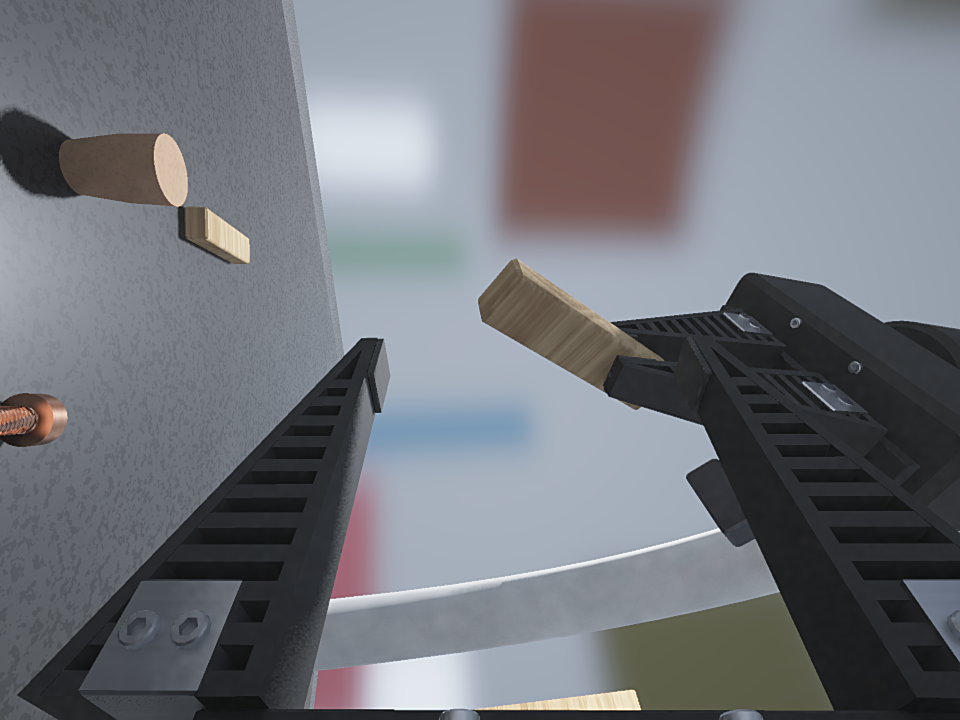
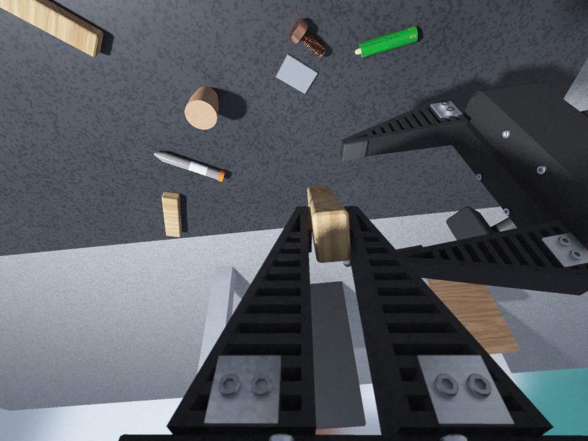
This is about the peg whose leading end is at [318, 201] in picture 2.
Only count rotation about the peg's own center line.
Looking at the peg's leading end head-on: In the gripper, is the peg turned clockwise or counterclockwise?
Clockwise

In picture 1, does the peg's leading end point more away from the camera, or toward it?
Toward
